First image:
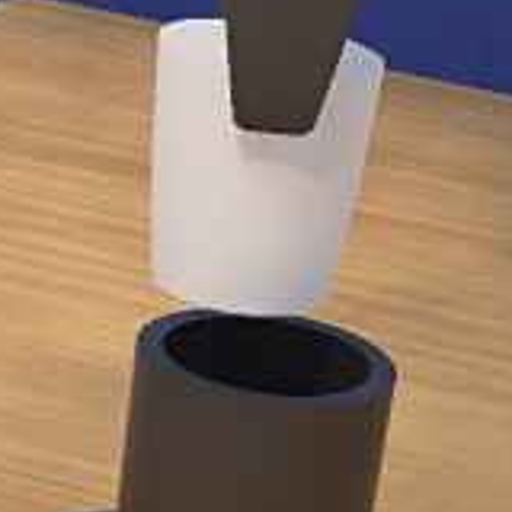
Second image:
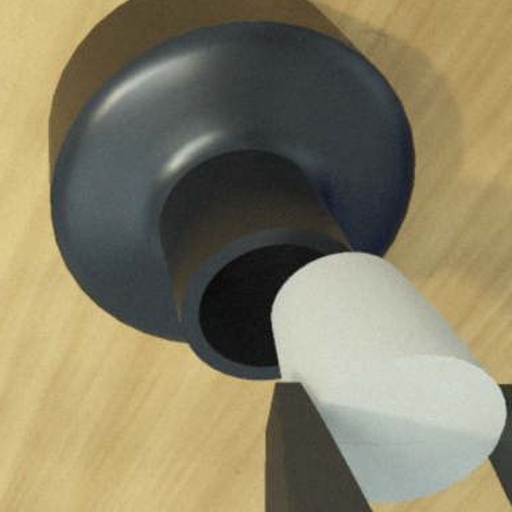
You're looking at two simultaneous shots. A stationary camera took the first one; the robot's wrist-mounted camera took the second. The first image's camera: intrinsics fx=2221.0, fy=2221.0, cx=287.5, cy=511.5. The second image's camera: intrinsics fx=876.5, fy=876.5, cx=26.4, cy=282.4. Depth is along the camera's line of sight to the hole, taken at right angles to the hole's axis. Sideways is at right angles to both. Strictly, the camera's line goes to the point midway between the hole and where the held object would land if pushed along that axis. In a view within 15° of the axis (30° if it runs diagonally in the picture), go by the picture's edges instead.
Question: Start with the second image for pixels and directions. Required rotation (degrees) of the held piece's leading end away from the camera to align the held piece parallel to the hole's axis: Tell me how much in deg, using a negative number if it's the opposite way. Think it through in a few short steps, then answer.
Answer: If it were straight, the held piece would be seen about 39° from end-on
It's seen about 39° from end-on
Its tail end leans 39 - 39 = 0°
Answer: 0
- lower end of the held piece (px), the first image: [239, 283]
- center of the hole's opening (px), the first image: [267, 355]
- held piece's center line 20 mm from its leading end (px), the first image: [259, 143]
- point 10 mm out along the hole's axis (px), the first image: [277, 285]
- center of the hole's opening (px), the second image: [273, 308]
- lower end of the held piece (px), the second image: [339, 309]
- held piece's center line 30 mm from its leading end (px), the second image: [395, 420]
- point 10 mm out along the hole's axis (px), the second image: [286, 339]
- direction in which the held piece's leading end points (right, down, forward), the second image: [0.01, -0.54, 0.84]
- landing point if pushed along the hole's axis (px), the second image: [329, 290]
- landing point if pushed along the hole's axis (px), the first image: [233, 325]
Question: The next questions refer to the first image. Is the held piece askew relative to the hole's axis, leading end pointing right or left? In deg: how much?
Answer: 0°
